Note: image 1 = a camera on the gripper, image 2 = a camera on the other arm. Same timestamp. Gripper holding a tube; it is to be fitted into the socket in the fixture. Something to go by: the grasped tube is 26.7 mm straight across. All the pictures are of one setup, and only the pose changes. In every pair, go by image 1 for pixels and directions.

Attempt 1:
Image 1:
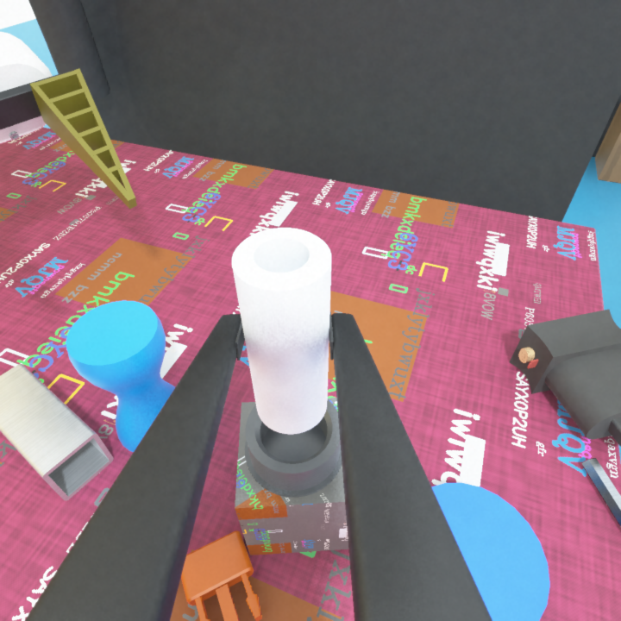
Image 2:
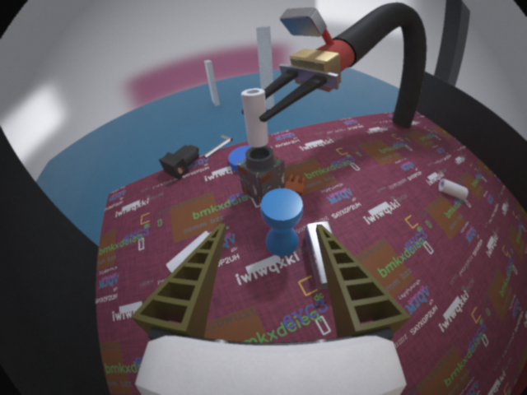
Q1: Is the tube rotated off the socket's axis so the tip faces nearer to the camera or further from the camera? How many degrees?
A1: 0°

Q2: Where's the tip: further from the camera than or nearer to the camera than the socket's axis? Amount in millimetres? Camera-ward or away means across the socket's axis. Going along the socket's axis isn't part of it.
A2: 0 mm
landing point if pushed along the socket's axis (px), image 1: [293, 427]

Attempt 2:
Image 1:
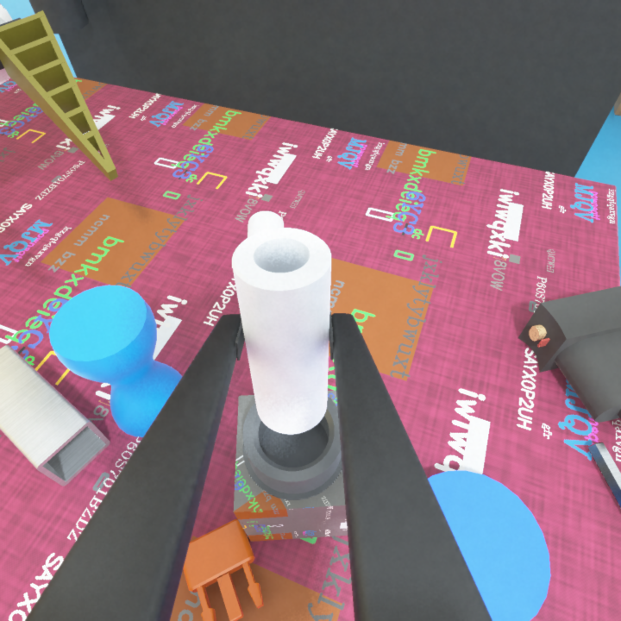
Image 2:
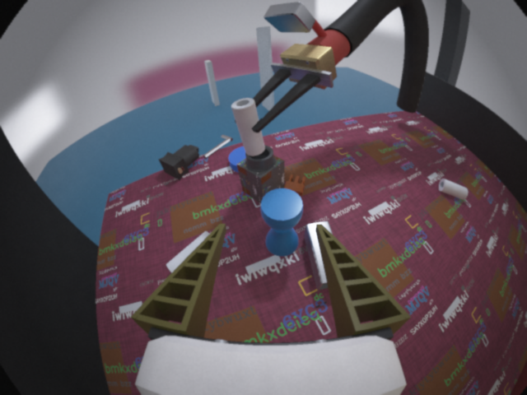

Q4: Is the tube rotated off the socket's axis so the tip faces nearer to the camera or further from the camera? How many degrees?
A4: nearer, 8°

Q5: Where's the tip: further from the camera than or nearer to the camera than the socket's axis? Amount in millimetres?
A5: further, 7 mm
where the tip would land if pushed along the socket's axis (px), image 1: [292, 413]

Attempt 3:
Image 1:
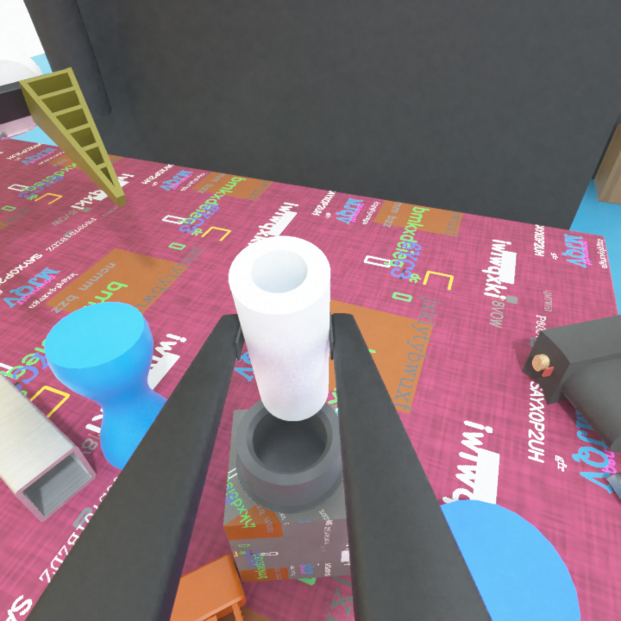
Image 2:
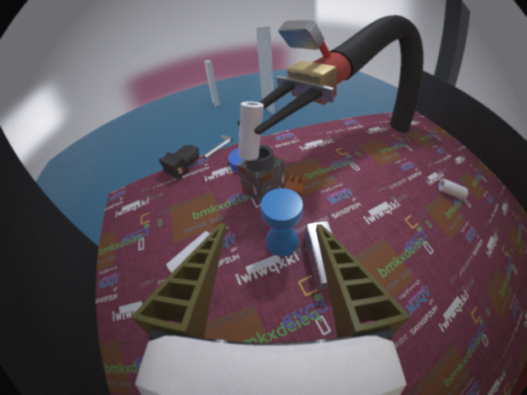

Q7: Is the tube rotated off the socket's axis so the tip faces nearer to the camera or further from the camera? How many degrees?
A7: further, 13°

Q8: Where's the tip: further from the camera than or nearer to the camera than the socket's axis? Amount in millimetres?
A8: further, 17 mm
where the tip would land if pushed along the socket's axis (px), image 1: [294, 395]

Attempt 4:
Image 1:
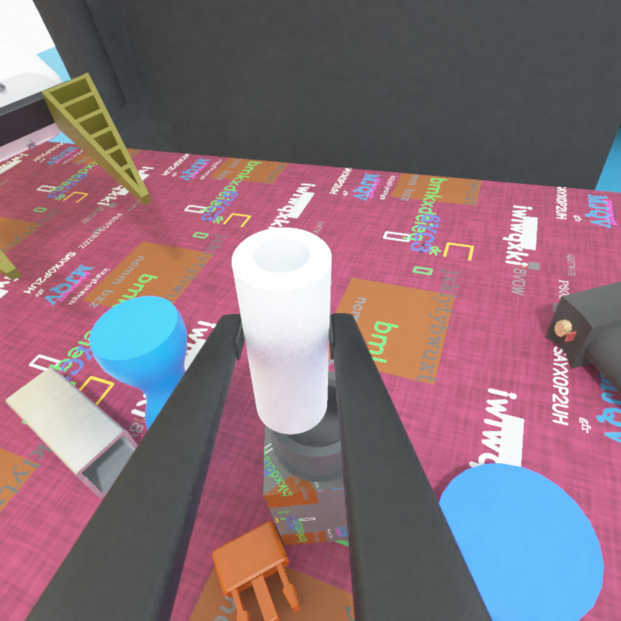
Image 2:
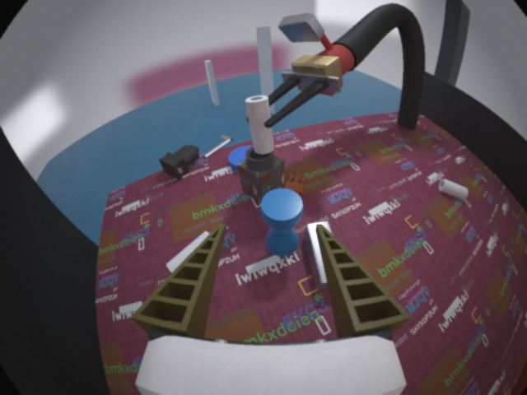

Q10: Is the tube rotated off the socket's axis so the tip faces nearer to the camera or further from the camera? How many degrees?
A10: further, 1°

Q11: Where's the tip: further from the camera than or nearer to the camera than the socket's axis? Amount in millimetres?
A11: 0 mm
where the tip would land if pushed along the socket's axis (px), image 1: [295, 415]

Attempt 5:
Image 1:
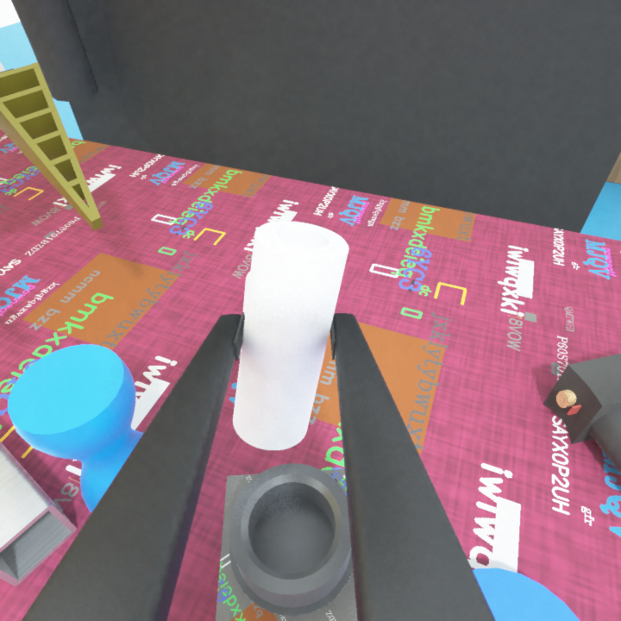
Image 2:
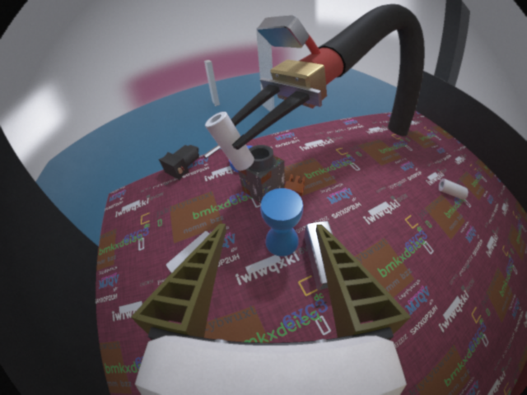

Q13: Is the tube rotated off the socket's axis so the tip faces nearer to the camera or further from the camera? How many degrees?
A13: nearer, 14°

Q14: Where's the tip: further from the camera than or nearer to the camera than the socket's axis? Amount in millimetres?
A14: further, 33 mm
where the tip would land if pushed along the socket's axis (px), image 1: [271, 430]
